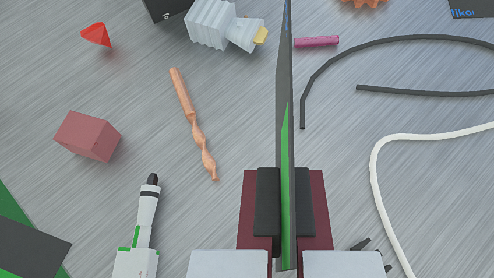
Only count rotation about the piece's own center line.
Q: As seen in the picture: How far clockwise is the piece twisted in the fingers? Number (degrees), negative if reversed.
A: 4.4
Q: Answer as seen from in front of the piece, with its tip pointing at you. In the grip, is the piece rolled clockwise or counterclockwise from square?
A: counterclockwise
